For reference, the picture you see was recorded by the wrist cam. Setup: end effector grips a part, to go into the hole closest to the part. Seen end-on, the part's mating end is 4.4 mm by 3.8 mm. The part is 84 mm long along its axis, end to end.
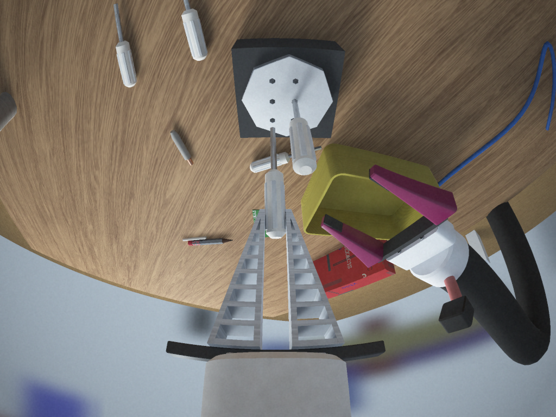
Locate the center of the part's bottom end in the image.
x=272, y=128
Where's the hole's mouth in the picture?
x=272, y=120
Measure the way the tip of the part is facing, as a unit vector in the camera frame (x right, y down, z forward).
[-0.03, -0.95, 0.31]
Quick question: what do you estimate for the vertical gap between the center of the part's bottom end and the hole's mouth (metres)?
0.014 m
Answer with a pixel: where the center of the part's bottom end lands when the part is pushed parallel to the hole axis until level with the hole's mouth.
x=272, y=119
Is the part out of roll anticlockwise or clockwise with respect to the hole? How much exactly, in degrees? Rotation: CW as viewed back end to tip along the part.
Can't tell exactly from this view: probably between 21° clockwise and 31° anticlockwise. A closer look or another angle would help.
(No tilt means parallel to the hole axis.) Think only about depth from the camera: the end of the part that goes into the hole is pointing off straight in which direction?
Toward the camera
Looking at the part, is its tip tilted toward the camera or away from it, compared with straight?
toward
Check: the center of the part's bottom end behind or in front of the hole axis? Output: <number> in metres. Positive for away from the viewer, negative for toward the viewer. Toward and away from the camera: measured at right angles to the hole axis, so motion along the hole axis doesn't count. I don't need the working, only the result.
-0.001
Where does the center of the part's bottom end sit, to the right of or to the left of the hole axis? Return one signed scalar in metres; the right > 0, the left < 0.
0.000
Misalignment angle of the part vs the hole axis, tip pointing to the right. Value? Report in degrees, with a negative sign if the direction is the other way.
-1
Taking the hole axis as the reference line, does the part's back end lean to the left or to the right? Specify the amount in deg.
Right, 1°
